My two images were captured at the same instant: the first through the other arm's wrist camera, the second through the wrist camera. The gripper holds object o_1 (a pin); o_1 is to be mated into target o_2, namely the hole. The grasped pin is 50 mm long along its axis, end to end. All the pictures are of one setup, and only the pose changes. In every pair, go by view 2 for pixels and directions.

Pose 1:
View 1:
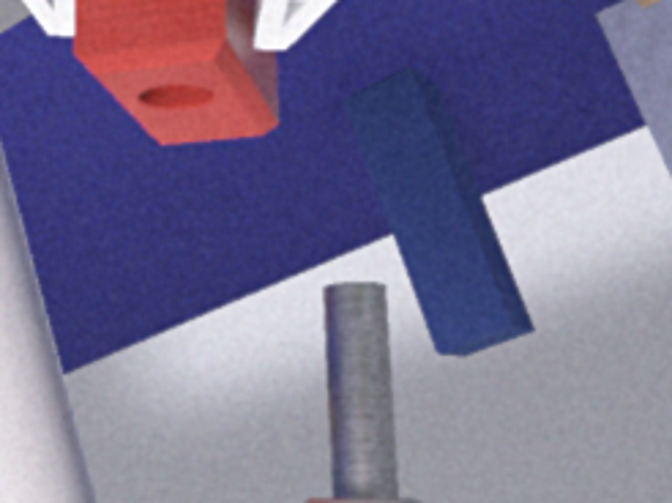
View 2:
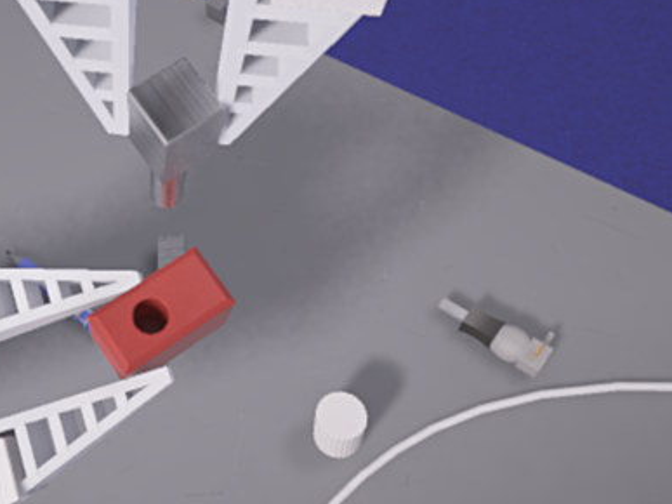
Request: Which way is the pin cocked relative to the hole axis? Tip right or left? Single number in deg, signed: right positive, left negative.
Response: 0

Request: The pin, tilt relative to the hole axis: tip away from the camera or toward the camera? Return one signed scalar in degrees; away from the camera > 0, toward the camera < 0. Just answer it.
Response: 0

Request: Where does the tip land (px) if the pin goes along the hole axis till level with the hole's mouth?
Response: (162, 222)

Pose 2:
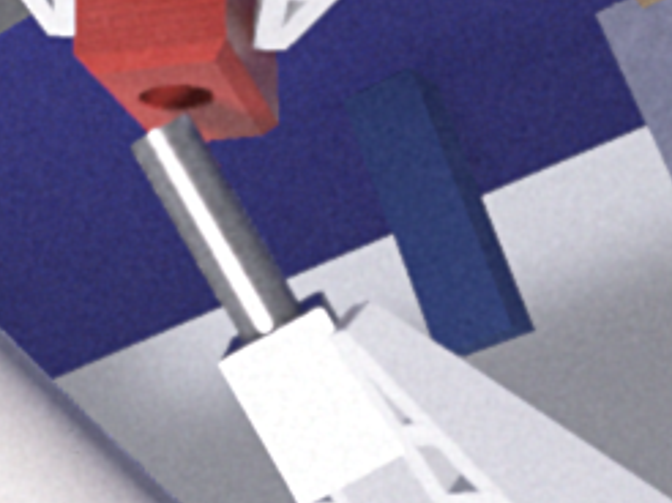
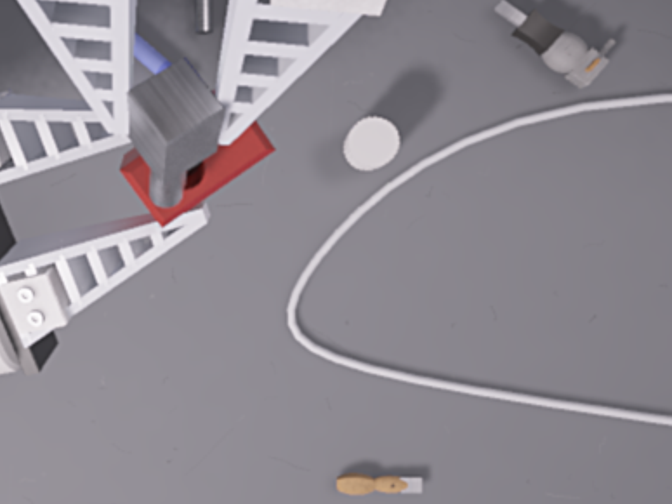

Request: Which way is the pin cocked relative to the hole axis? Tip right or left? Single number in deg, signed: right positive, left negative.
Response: -2

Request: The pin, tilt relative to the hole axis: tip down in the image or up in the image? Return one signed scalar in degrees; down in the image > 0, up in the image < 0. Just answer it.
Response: 32

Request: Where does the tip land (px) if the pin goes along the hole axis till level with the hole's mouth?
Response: (165, 187)

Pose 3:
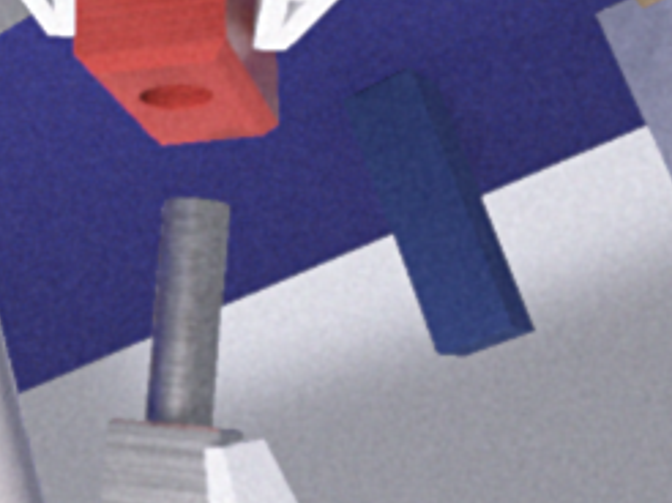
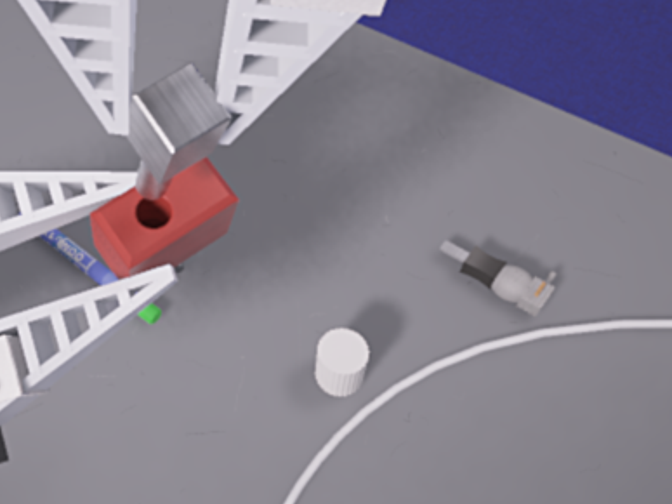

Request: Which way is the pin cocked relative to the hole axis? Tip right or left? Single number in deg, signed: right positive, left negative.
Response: -6

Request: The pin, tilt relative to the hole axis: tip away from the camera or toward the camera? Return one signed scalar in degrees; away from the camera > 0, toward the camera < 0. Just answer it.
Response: 4

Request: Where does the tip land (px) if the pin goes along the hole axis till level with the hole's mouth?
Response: (150, 203)
